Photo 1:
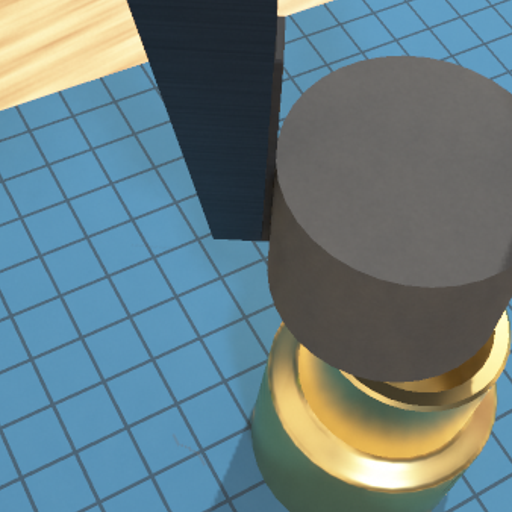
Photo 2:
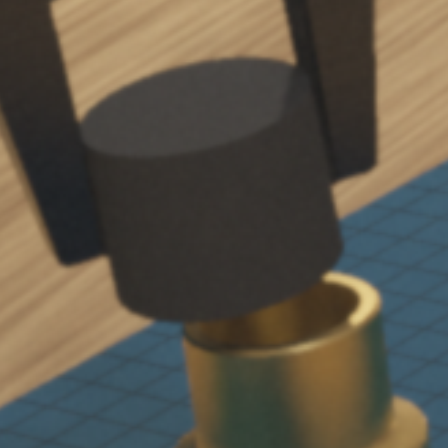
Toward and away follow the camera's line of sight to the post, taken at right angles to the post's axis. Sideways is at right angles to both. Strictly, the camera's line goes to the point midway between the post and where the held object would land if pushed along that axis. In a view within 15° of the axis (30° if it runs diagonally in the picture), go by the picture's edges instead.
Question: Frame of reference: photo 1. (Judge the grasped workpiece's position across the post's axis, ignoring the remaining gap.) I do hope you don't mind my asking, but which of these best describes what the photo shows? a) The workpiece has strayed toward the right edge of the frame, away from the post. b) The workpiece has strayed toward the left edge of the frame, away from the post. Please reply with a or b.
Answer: b
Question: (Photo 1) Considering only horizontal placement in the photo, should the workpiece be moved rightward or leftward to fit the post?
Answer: It should be moved rightward.
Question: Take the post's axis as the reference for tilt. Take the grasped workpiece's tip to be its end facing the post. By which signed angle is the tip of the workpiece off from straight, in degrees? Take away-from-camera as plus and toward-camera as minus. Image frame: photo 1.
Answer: +3°
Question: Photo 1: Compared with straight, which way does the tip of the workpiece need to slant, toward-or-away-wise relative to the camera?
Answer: Toward the camera
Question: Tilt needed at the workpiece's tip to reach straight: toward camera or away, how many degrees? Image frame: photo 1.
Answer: Toward, 3°
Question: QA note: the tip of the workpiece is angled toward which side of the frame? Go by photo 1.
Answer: Right
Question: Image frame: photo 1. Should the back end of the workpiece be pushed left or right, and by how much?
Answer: Right, 4°
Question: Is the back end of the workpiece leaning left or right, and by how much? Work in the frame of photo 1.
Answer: Left, 4°
